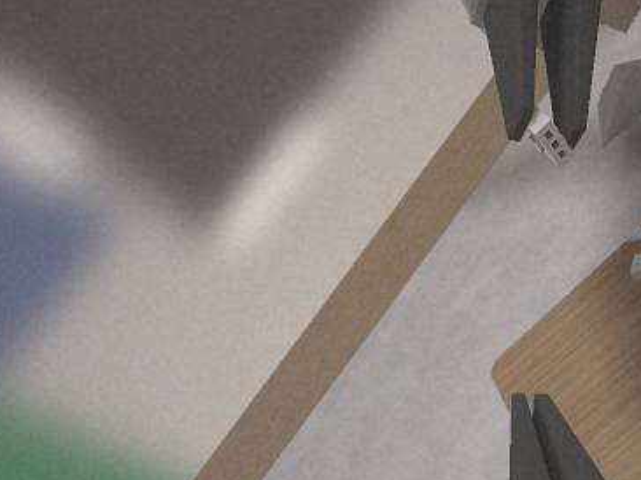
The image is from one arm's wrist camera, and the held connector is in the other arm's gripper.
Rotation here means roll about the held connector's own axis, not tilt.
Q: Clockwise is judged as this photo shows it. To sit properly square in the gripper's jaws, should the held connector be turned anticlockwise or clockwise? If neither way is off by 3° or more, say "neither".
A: anticlockwise
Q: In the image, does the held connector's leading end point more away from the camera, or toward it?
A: toward
